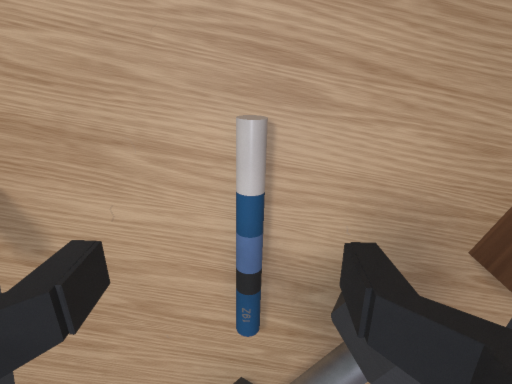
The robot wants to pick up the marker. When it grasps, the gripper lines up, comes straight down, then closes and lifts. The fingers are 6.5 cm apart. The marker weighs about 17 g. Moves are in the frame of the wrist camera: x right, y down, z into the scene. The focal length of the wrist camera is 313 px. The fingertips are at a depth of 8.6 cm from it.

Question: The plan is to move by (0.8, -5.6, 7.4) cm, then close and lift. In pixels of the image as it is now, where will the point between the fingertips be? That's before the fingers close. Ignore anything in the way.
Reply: (253, 121)

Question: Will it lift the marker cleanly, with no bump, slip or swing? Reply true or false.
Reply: true
